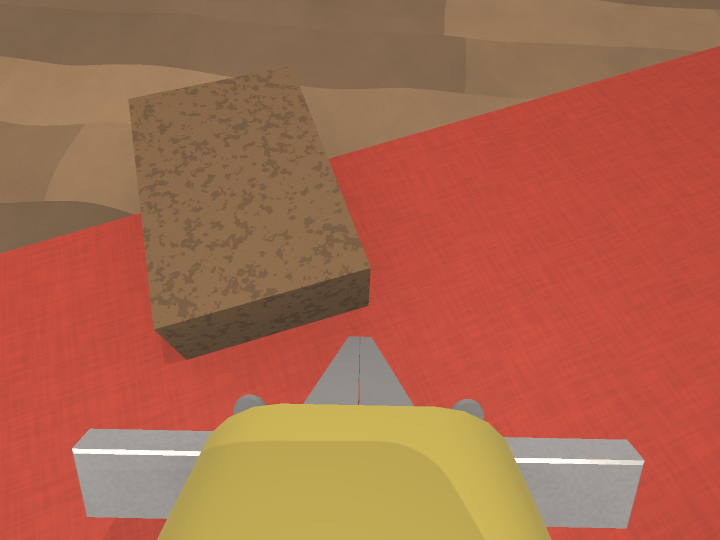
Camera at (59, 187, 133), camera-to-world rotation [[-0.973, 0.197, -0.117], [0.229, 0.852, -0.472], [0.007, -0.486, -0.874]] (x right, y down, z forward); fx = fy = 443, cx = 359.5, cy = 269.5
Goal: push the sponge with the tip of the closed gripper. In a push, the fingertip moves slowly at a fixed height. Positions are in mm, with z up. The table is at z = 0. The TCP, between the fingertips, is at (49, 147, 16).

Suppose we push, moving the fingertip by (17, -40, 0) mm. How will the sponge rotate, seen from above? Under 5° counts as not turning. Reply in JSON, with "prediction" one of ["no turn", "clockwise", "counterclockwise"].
{"prediction": "no turn"}

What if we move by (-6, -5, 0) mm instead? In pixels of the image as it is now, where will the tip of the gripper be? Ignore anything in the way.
(376, 326)

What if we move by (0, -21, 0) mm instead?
(343, 281)
